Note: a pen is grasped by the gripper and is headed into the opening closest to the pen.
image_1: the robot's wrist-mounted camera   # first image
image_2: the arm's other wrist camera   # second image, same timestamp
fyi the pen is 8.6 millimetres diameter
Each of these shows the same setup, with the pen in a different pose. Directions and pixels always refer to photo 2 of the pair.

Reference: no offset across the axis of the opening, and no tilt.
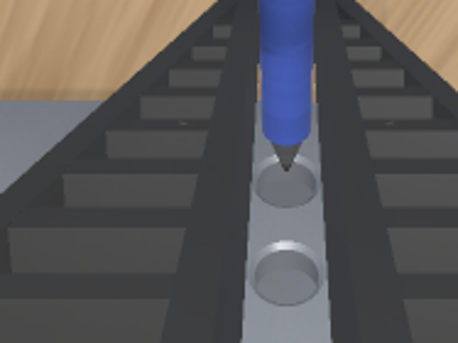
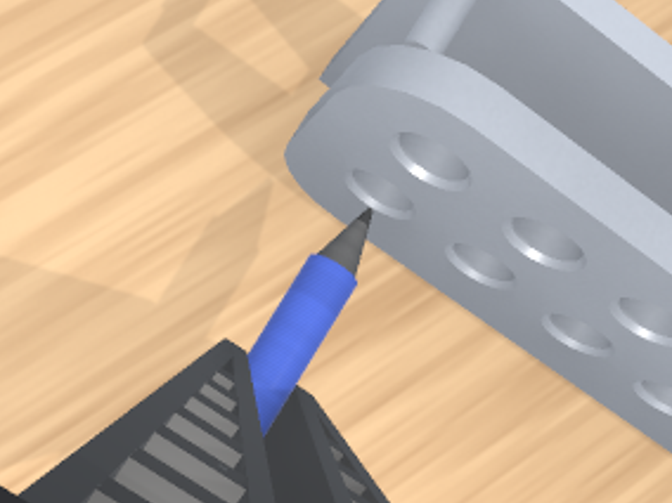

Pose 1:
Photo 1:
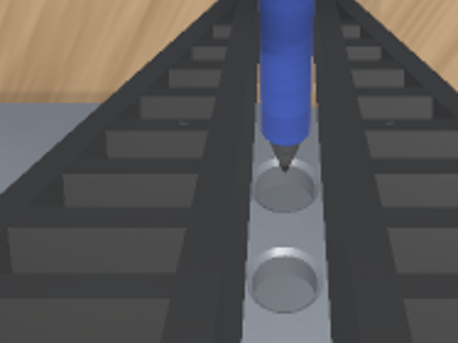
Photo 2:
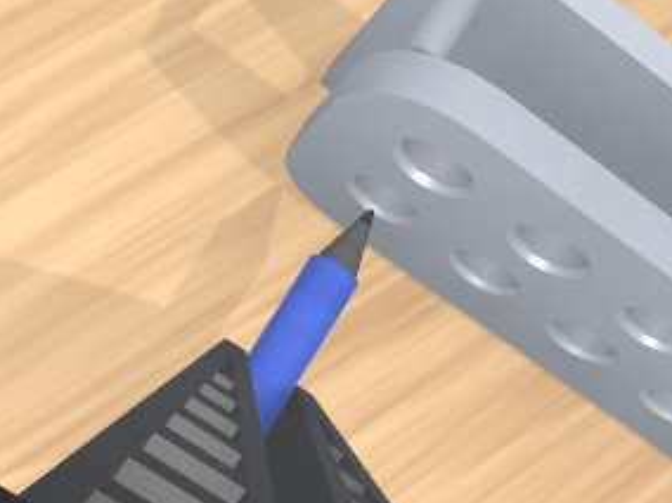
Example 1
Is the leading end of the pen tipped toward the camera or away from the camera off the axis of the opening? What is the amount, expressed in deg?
0 deg
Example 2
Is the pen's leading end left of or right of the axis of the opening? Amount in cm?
0.04 cm left
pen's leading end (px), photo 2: (372, 210)
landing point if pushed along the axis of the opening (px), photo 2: (376, 204)
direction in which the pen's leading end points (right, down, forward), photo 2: [0.53, -0.84, 0.14]
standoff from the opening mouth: 0.12 cm

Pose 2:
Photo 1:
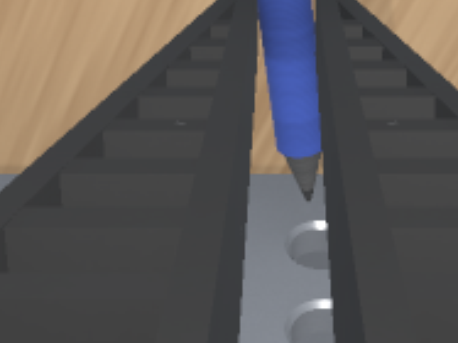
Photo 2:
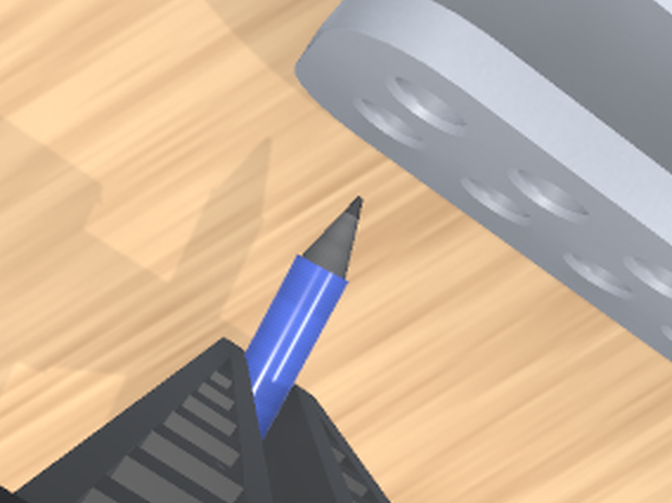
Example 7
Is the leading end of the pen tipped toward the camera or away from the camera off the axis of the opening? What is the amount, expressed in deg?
5 deg toward
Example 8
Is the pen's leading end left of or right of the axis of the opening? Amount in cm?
0.24 cm right
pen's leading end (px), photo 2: (360, 197)
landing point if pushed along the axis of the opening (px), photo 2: (404, 132)
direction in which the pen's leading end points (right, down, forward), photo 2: [0.47, -0.87, -0.16]
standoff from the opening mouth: 1.12 cm

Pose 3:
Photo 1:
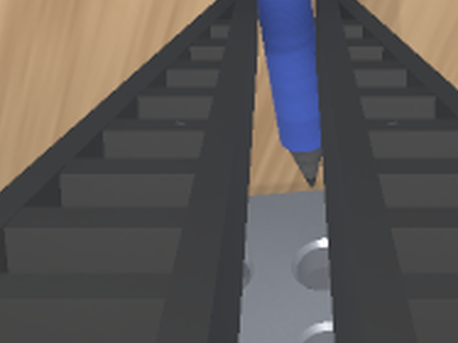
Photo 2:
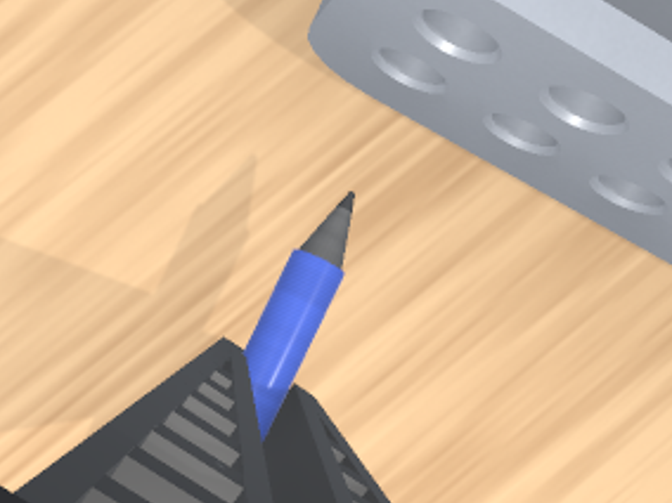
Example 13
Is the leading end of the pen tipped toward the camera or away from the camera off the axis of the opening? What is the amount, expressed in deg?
0 deg
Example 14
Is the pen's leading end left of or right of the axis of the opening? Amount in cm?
0.03 cm right
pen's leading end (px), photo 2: (352, 192)
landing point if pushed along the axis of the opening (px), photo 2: (411, 72)
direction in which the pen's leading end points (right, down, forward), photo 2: [0.44, -0.90, -0.02]
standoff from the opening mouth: 1.99 cm
